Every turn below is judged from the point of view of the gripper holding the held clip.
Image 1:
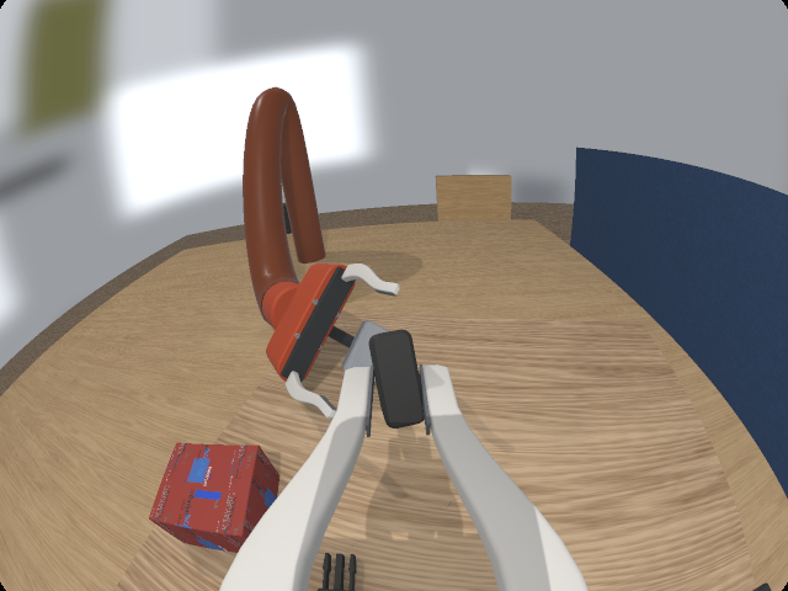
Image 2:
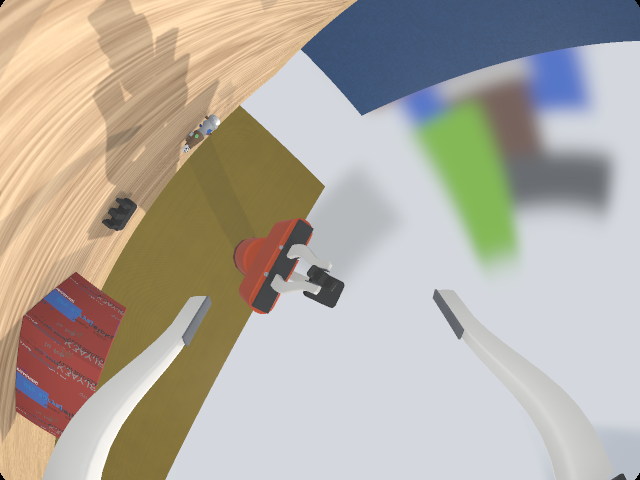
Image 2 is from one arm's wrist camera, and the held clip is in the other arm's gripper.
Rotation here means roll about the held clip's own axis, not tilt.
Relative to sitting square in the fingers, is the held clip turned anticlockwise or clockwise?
Anticlockwise
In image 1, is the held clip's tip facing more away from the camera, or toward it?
Away
